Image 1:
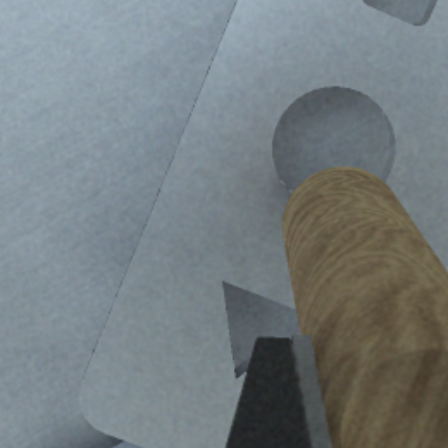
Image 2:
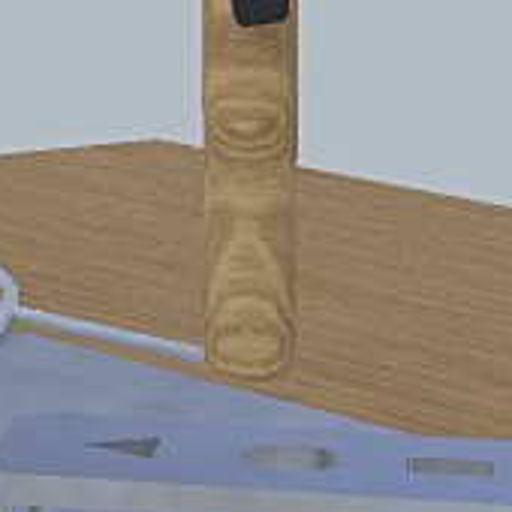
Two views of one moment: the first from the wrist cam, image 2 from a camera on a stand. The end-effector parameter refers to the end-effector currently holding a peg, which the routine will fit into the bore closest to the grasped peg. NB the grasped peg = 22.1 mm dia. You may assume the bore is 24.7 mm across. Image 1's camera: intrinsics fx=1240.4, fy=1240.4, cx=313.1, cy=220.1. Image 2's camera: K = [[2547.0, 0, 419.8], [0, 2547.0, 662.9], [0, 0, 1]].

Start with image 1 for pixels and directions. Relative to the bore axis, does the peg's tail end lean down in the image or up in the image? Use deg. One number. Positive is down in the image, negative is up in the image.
1.6

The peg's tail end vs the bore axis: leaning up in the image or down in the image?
down

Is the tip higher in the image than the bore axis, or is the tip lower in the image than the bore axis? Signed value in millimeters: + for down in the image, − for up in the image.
11

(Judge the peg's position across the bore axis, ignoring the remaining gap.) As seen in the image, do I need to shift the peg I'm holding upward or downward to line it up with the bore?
upward

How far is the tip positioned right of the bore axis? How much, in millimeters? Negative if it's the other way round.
-1

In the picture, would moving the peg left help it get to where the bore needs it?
No

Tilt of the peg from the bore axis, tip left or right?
right

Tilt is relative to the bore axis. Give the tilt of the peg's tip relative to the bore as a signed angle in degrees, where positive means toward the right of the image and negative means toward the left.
+1.7°
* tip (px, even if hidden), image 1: (341, 223)
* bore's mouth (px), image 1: (334, 148)
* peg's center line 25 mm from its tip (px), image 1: (354, 255)
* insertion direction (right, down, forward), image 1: [-0.09, -0.18, 0.98]
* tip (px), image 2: (249, 375)
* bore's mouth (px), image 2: (291, 456)
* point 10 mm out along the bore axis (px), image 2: (293, 417)
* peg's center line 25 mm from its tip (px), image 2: (249, 271)
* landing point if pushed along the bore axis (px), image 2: (246, 457)
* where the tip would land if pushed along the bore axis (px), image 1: (329, 205)
